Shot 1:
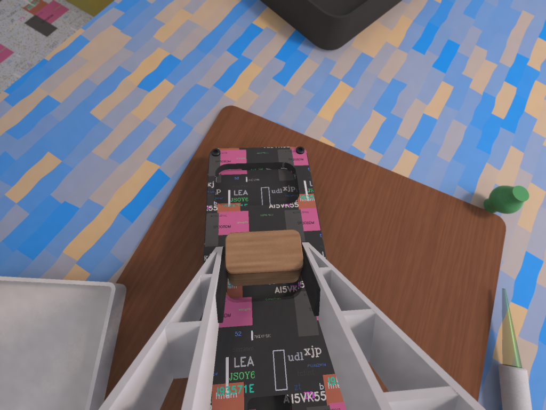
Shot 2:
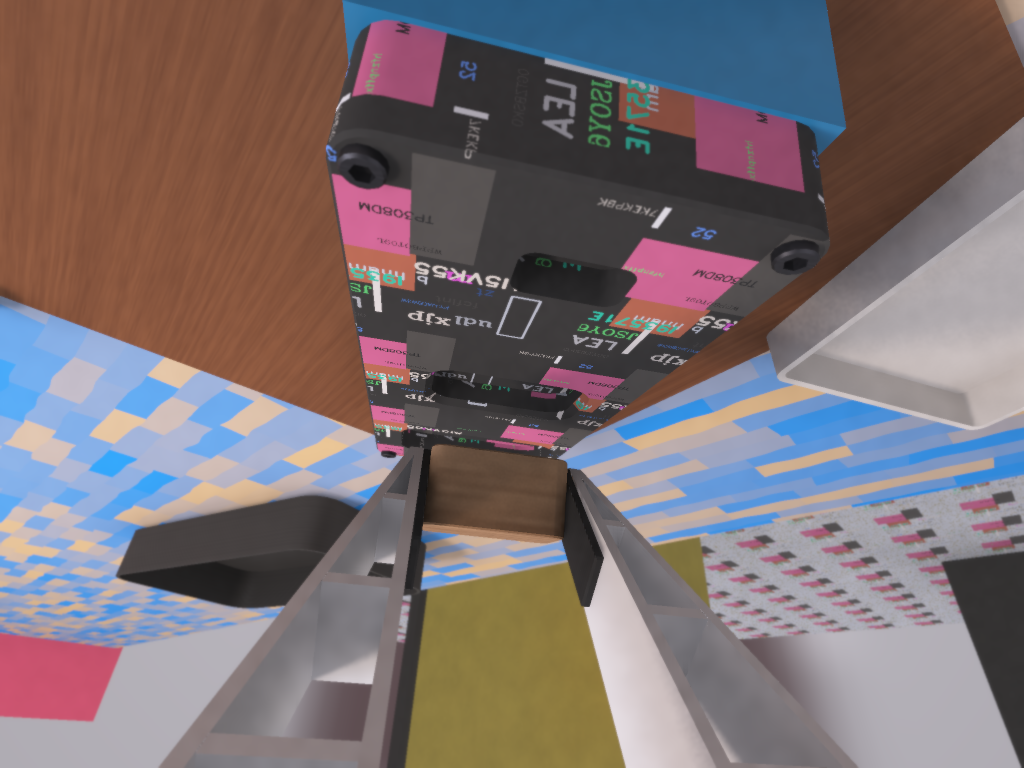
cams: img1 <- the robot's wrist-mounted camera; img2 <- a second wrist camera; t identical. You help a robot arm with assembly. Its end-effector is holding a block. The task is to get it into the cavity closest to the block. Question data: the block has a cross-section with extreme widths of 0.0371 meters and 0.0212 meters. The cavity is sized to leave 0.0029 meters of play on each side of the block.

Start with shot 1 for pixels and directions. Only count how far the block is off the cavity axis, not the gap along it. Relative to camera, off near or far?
Near
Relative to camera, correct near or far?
Far
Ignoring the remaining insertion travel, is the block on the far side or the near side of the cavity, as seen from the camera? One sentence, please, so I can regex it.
It is on the near side.
